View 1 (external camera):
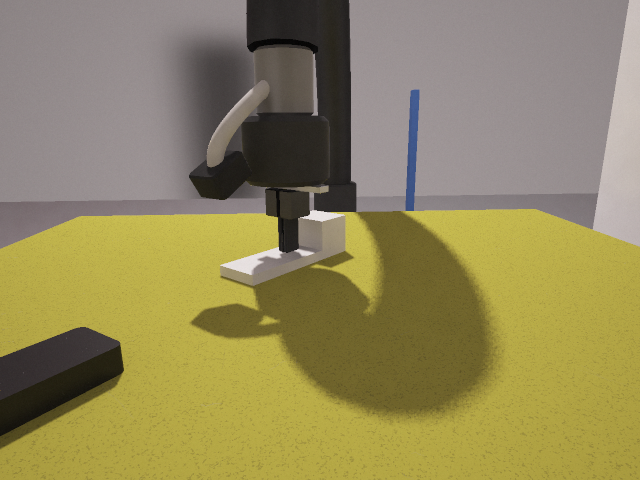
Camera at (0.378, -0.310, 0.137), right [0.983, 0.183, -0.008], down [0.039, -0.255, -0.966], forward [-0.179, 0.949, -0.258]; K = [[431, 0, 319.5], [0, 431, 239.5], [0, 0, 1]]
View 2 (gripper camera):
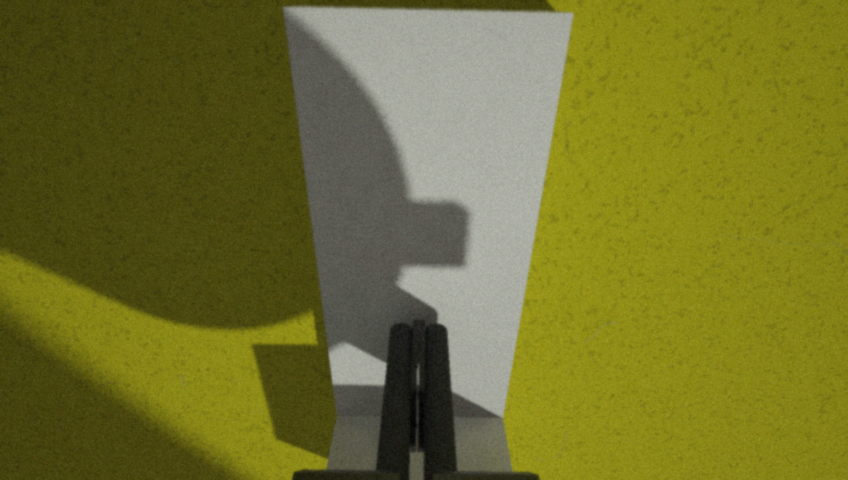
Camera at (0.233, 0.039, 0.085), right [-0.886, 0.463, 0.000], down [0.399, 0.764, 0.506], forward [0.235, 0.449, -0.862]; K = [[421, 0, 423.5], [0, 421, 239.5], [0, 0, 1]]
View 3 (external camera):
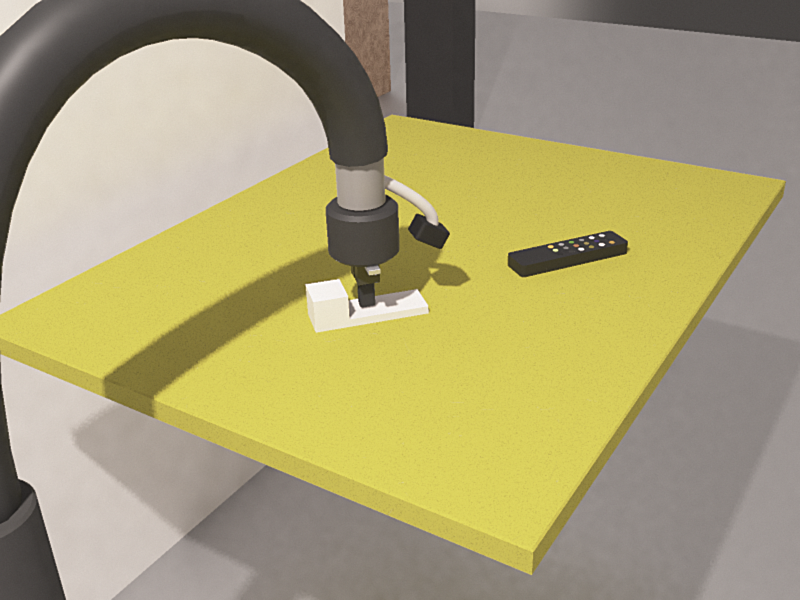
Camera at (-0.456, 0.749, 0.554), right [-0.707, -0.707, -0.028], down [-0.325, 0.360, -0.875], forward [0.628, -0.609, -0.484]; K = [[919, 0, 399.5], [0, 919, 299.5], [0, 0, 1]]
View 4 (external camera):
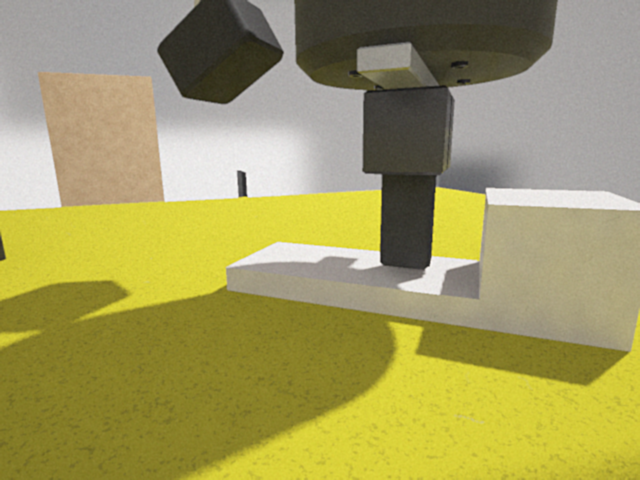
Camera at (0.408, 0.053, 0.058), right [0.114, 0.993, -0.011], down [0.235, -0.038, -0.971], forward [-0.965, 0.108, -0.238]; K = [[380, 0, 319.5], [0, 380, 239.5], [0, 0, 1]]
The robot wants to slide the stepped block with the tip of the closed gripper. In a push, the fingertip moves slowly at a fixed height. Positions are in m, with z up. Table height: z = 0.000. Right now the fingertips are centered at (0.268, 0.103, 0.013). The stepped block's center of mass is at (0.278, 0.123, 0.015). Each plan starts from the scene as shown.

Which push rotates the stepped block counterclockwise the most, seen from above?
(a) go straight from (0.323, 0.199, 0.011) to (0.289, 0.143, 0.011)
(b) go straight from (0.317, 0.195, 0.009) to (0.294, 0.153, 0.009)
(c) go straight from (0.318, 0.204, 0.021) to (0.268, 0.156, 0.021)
(c)

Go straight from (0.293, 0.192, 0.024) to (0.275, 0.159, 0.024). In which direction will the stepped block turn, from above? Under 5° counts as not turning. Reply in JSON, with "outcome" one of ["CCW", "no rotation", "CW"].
{"outcome": "CCW"}

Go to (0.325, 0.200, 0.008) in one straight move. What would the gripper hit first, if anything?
The stepped block
